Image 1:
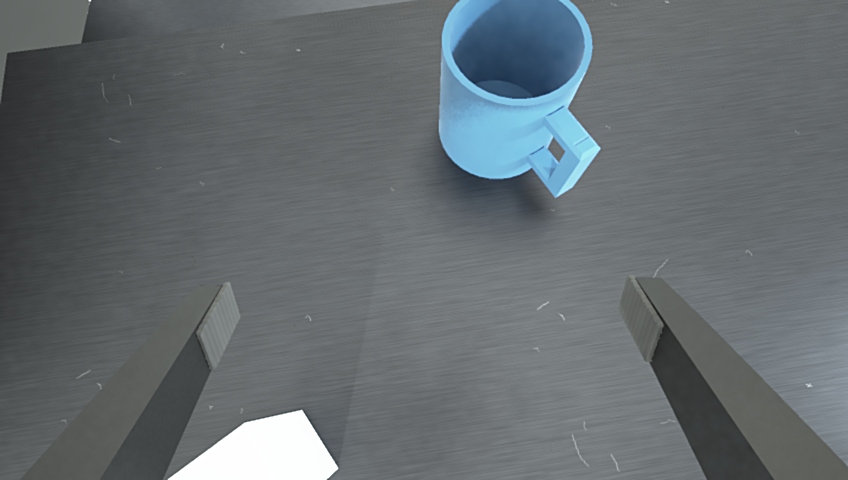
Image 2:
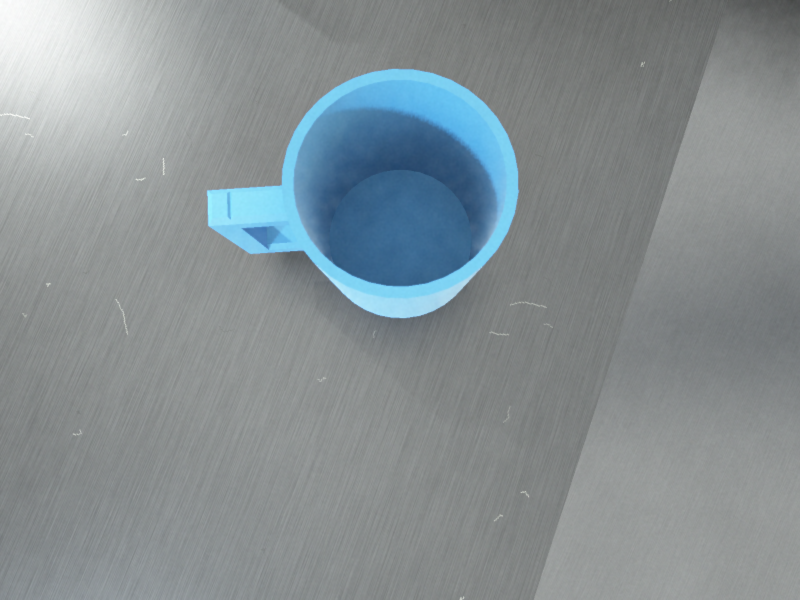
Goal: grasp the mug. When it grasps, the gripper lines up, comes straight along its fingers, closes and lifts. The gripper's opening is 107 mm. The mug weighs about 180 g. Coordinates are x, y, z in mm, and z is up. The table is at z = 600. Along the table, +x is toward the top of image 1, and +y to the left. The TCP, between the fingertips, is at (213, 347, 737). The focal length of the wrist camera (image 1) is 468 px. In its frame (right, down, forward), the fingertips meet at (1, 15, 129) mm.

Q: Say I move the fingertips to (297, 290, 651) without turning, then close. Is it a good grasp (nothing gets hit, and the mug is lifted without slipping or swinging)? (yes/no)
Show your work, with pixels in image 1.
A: Open fingertips: (437, 163) and (650, 158)
Their height above the table: 51 mm
Way in: clear.
The fingers overlap it by 15 mm from their tips.
Width at the pads: 14 mm
Once gripped, the pads press on it head-on.
Weight: about 180 g
Center of mass: (508, 104)
The pads can hold that.
Answer: yes
